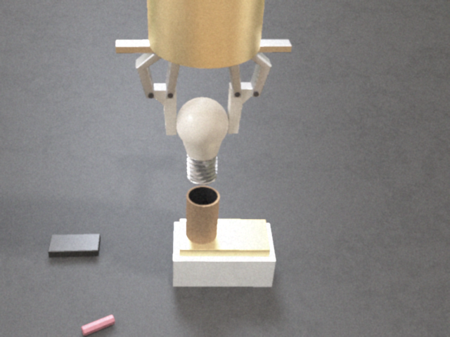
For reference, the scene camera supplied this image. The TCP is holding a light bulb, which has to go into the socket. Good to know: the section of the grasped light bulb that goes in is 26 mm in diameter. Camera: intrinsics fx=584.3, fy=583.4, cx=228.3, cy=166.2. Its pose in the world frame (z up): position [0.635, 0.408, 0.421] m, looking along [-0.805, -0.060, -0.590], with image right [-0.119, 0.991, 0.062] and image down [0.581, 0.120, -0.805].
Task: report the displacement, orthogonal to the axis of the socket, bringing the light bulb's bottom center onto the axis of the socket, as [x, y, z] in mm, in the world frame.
[-0.4, 1.4, 0.0]
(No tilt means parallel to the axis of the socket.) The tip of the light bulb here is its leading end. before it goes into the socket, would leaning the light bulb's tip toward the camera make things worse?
yes
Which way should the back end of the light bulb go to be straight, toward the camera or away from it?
Toward the camera, by 3°.
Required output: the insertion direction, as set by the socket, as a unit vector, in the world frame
[0.00, 0.00, -1.00]
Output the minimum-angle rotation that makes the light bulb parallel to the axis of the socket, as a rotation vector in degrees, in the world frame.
[-2, 3, 0]
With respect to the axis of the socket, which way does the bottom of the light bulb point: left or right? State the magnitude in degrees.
right, 2°
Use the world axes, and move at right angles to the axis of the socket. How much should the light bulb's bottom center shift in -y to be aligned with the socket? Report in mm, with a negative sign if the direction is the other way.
-1
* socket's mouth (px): (203, 195)
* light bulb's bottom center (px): (202, 177)
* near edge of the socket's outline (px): (202, 205)
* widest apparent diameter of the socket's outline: 30 px
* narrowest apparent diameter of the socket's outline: 19 px
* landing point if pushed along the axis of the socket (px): (201, 195)
